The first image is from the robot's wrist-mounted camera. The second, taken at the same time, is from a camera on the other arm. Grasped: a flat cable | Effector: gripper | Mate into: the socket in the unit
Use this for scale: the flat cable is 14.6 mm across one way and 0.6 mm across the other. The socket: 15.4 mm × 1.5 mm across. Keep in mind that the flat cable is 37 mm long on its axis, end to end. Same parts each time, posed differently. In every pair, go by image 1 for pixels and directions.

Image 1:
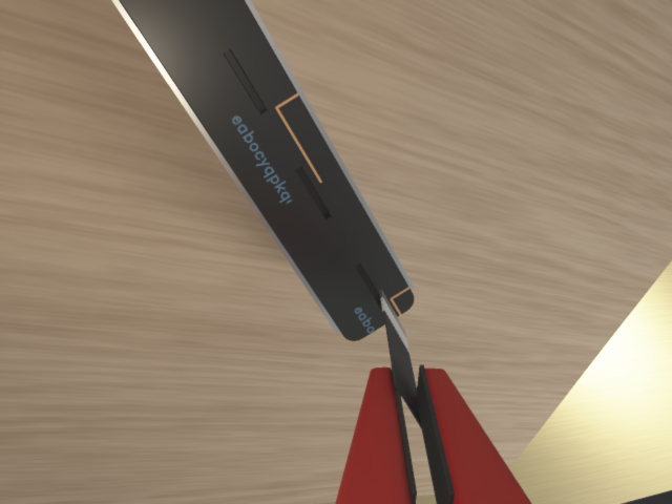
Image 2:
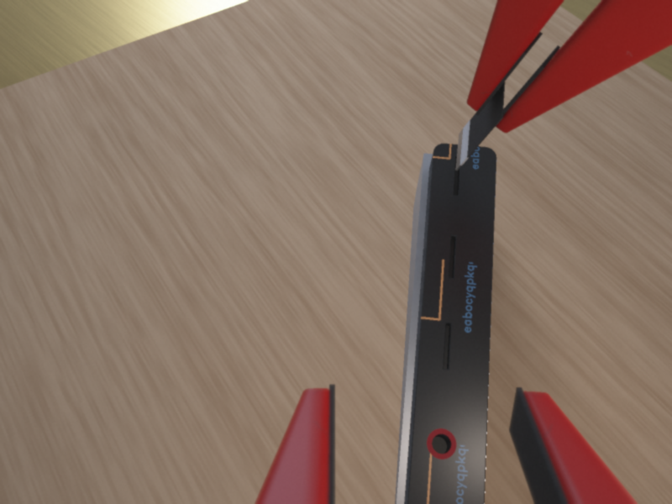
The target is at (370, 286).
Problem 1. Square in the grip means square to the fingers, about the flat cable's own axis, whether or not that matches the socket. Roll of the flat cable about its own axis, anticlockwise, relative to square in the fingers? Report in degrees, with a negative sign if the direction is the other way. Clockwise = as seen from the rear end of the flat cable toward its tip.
29

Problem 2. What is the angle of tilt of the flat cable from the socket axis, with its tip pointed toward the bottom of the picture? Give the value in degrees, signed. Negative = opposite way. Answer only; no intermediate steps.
-6

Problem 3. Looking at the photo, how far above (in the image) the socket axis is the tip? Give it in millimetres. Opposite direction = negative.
-2.8

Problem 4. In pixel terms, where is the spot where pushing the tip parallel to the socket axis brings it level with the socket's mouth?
(381, 295)

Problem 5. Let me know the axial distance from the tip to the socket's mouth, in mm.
10.2 mm

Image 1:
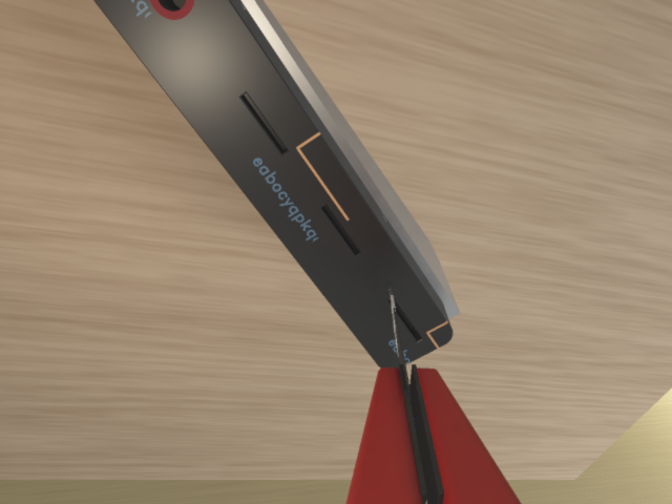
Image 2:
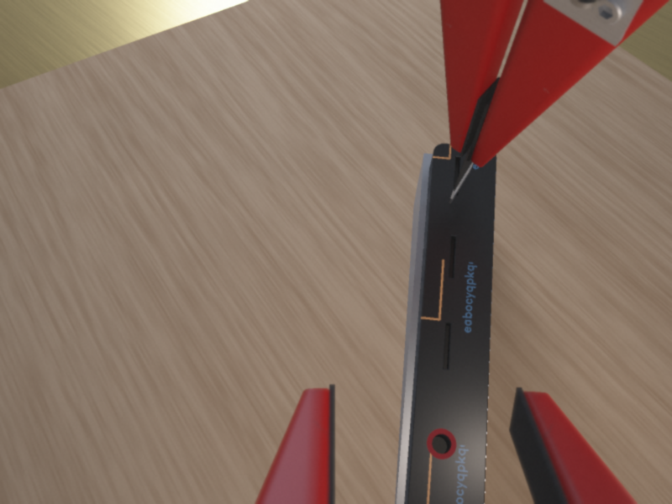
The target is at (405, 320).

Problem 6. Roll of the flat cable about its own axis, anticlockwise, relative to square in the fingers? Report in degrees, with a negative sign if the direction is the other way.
9

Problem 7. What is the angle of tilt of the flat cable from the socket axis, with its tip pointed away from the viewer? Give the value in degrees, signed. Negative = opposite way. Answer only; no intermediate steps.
0

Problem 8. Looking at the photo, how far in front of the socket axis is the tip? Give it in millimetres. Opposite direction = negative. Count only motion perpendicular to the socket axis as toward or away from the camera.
4.4

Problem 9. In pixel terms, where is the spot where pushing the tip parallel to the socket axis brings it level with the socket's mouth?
(392, 309)

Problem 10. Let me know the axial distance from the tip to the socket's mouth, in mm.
0.9 mm

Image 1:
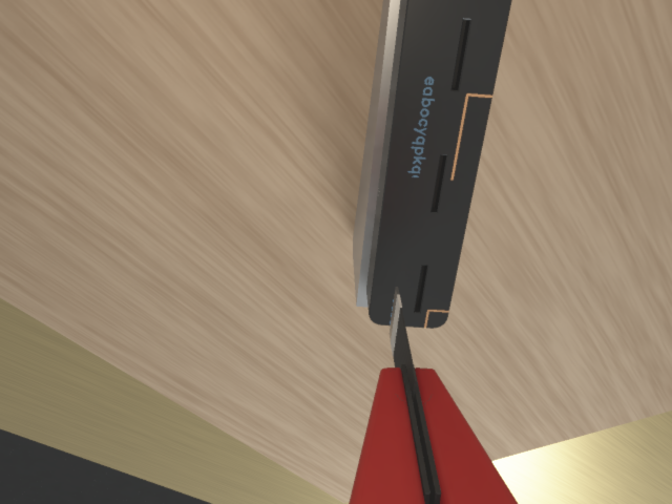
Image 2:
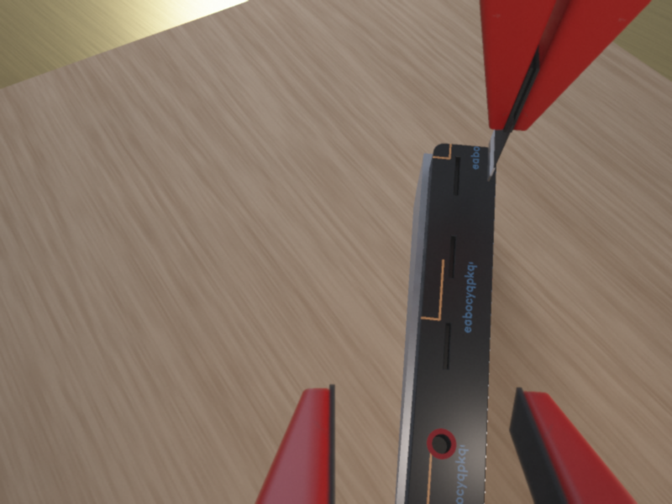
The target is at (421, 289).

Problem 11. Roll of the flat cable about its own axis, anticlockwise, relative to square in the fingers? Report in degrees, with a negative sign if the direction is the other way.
-3

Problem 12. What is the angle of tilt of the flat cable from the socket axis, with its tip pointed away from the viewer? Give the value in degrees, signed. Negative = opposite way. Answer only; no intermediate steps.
0

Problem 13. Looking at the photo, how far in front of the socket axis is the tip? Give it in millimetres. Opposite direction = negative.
3.0

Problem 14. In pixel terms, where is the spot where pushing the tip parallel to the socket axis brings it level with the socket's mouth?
(389, 287)

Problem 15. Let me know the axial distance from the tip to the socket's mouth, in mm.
12.0 mm

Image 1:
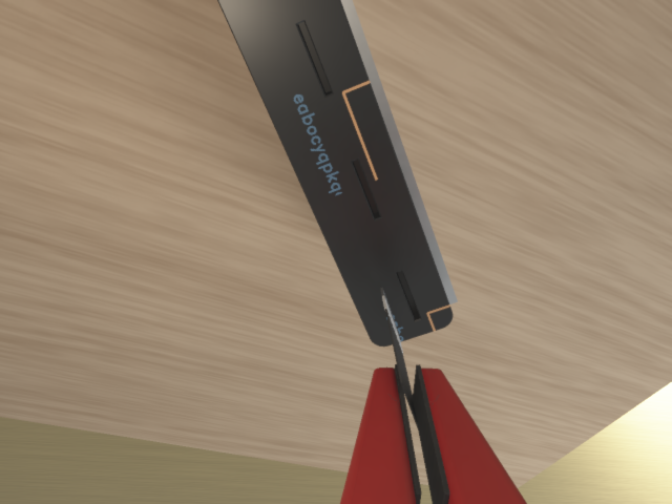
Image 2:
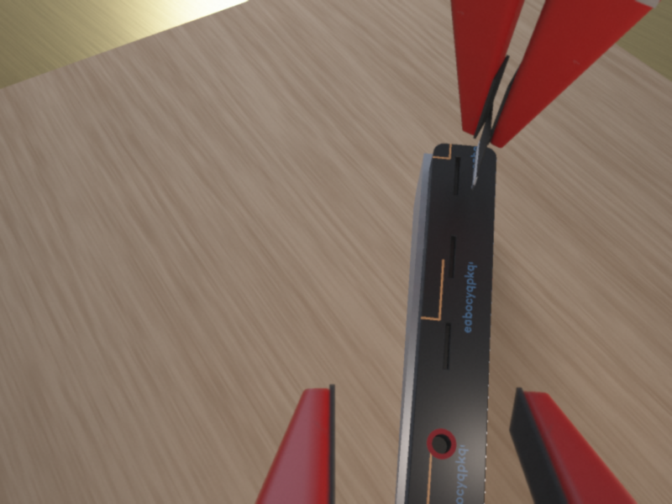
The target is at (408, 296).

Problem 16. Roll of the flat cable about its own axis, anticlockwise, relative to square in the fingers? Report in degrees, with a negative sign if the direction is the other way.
20

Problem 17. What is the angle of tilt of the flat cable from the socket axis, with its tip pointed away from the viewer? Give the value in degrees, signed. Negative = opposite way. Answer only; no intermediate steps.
-1

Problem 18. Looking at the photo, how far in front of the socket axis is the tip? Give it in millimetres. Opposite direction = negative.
-2.7

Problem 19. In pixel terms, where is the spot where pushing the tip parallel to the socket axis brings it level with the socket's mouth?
(389, 309)

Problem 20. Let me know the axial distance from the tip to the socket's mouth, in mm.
0.3 mm

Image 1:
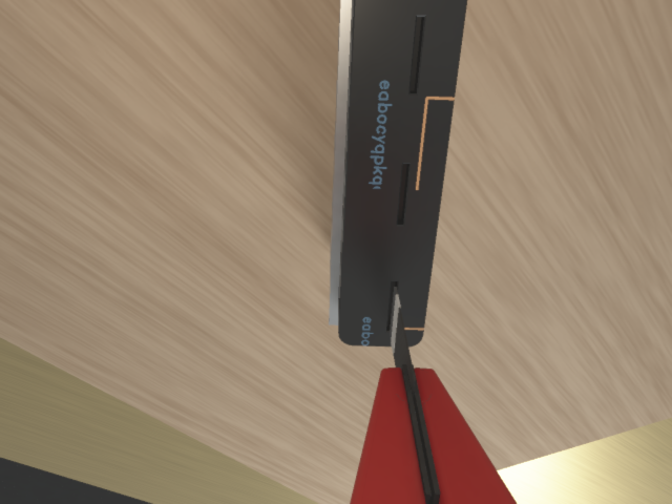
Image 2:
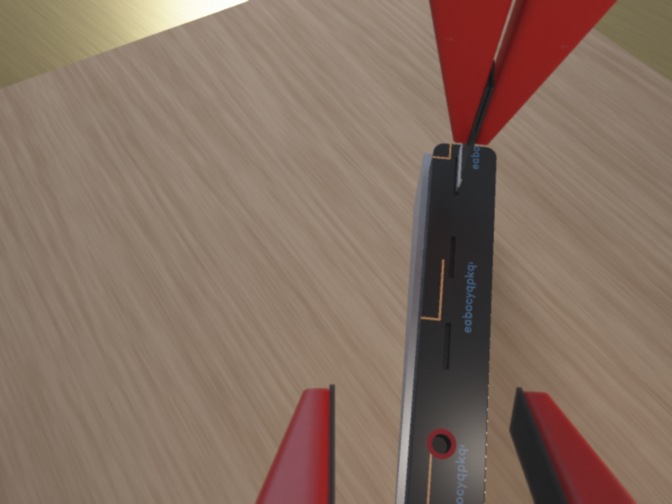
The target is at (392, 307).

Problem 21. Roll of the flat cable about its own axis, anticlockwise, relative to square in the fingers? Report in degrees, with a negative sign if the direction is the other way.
-1

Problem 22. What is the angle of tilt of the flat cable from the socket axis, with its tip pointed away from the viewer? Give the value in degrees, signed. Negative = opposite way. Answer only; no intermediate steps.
0

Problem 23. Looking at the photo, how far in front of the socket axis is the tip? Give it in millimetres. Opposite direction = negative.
-0.2

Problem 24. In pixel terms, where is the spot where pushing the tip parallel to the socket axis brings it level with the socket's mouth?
(392, 307)

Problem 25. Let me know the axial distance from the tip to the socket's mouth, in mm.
1.3 mm

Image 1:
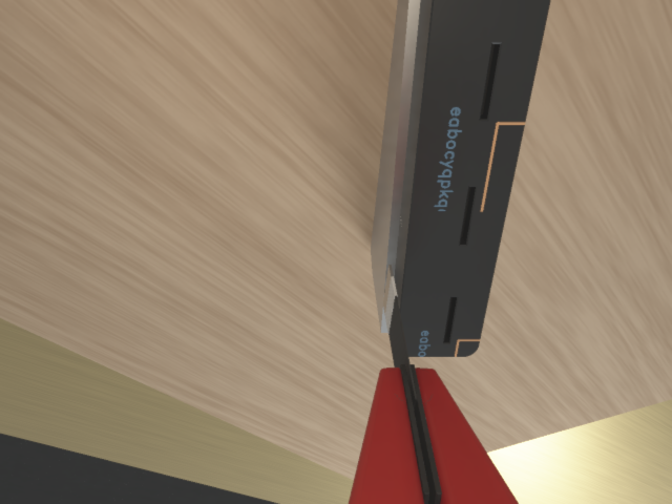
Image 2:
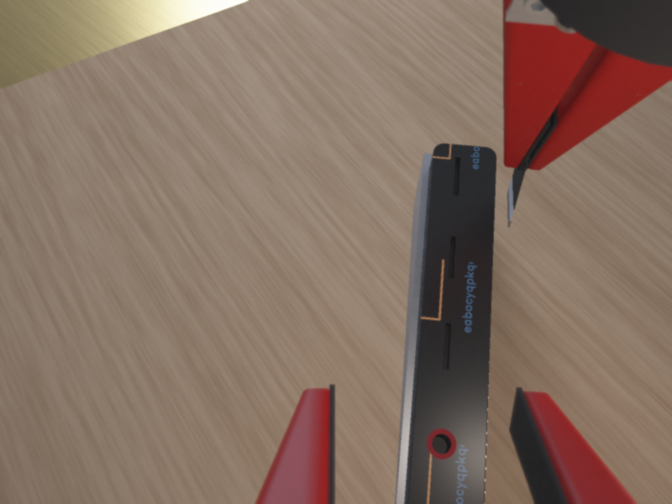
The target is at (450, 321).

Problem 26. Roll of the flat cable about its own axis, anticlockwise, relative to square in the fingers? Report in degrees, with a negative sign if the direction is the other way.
-1

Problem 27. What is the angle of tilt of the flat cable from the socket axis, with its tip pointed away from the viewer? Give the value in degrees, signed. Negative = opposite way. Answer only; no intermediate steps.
-14

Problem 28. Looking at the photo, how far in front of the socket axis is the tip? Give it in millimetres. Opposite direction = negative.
17.8

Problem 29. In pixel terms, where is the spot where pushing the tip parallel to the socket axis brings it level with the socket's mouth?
(386, 280)

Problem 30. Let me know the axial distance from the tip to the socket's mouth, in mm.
1.8 mm
